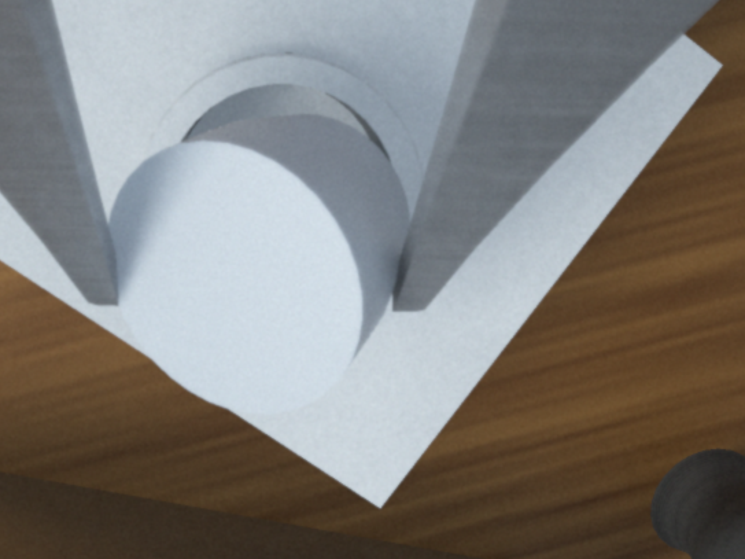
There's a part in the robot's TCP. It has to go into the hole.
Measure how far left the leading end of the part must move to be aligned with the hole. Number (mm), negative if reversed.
+4
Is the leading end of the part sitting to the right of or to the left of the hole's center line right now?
right
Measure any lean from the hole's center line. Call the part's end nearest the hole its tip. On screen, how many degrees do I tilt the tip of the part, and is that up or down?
14°, down
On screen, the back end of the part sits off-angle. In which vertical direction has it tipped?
Down
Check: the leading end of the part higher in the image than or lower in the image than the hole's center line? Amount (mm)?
0 mm
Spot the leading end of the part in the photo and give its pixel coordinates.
(316, 214)
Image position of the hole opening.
(280, 207)
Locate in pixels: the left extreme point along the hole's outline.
(163, 207)
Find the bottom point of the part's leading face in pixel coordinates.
(324, 306)
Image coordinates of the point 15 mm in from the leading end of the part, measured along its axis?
(261, 258)
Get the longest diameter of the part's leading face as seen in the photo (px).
201
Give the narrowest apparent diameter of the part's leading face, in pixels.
170
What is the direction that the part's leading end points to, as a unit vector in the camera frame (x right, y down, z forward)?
[0.46, -0.50, 0.73]
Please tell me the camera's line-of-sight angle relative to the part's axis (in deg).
33
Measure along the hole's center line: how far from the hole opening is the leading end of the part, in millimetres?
Can't tell exactly when looking along the axis: probably 4 to 20 mm. A look from the side would settle it.
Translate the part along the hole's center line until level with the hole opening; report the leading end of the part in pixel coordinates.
(313, 207)
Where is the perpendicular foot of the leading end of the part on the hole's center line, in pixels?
(281, 214)
